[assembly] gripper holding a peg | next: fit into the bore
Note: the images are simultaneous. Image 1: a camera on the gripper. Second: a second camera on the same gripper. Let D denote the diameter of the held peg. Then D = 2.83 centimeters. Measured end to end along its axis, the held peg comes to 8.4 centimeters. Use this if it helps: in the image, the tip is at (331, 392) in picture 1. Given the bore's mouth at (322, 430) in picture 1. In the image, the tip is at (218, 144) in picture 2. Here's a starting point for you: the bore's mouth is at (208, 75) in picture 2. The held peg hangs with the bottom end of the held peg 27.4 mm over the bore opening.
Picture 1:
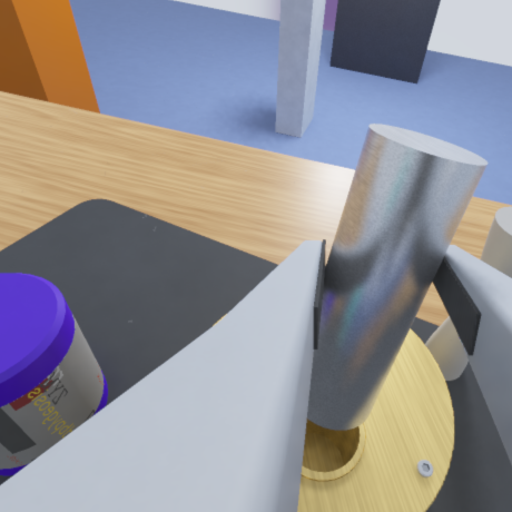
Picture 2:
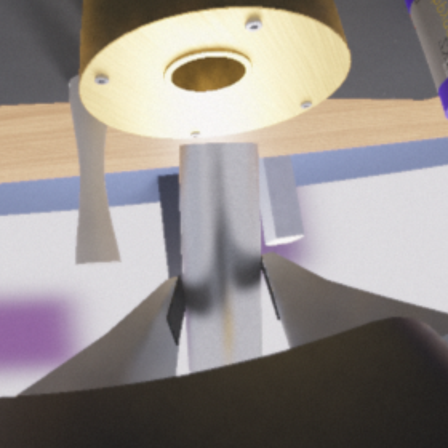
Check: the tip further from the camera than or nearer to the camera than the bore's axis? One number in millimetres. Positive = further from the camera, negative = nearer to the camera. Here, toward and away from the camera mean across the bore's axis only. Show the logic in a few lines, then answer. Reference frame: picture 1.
Picture 1: tip at (331, 392), bore at (322, 430)
Picture 2: tip at (218, 144), bore at (208, 75)
Let g be the gap along the axis, d the offset away from picture 1's camera, and s the offset to the right in picture 1
s ≈ -0.6 mm
In picture 1 it looks 11.9 mm out along the axis: 0.4 g + 0.92 d = 11.9
In picture 2 it looks 24.8 mm out along the axis: 0.88 g + 0.46 d - 0.08 s = 24.8
Solving: g = 27.7 mm, d = 0.9 mm
So: 0.9
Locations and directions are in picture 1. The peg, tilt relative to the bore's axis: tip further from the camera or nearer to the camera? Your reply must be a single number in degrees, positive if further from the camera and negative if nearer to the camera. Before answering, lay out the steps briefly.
If it were straight, the peg would be seen about 29° from end-on
It's seen about 44° from end-on
Its tail end leans 44 - 29 = 15° further from the camera, so its tip points nearer to the camera
So: -15
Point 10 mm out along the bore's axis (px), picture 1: (325, 418)
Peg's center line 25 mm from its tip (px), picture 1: (353, 335)
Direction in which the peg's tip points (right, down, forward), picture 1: [-0.25, 0.85, 0.46]
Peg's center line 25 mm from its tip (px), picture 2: (220, 215)
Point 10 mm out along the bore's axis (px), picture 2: (211, 99)
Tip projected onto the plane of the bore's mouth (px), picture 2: (209, 76)
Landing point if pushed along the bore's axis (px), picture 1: (321, 427)
